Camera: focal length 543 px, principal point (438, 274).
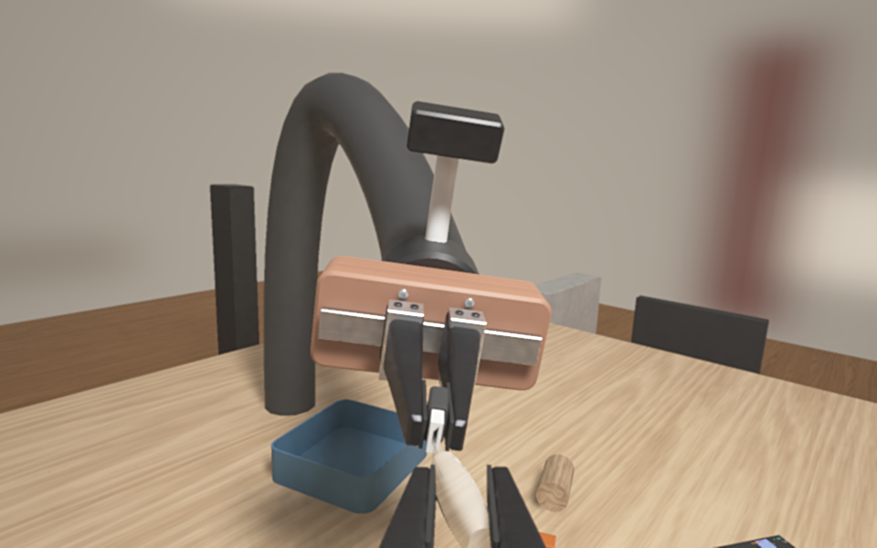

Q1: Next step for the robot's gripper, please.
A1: Tilt the gripped object's rear end 20° left and 4° to the near side, pivoting on its tip. Move the gripped object 0.42 cm to the far side. Then slide it straight in.
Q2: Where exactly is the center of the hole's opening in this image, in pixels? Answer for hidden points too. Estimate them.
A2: (434, 437)
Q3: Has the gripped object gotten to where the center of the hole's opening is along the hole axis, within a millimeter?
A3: no
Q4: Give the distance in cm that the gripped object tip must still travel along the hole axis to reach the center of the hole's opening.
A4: 1.36 cm
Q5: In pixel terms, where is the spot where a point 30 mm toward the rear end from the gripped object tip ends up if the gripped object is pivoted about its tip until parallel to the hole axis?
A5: (429, 515)
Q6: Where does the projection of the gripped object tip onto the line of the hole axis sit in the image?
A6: (433, 461)
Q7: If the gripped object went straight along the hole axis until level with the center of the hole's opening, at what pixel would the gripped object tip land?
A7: (435, 426)
